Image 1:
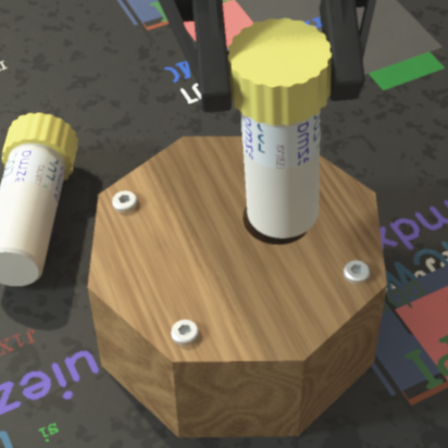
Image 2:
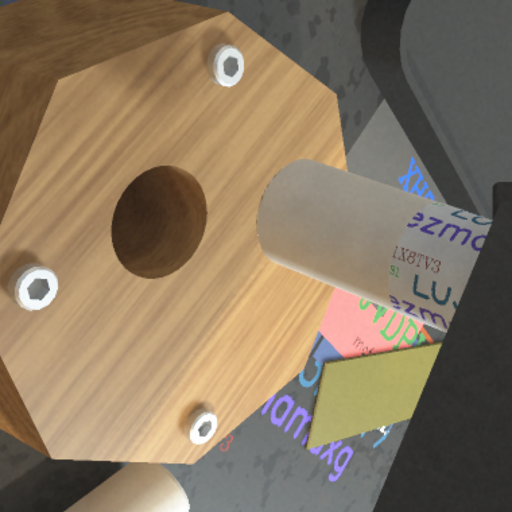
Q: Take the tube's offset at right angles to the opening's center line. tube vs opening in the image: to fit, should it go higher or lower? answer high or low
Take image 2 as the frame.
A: low
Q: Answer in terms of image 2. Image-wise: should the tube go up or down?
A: Down
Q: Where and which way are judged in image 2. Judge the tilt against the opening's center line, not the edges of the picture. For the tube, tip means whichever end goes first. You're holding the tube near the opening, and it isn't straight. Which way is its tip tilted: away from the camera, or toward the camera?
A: toward
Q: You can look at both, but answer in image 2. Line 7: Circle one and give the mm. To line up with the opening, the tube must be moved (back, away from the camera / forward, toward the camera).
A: Forward, toward the camera, 8.5 mm
